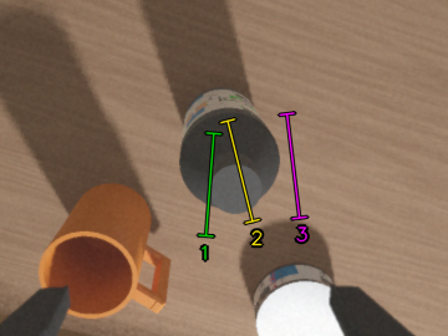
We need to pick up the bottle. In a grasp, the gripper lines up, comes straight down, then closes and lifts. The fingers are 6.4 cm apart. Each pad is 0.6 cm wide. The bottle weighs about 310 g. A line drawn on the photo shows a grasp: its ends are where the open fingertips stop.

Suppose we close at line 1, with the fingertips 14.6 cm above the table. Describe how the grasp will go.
A finger catches its edge, and pushes it aside.
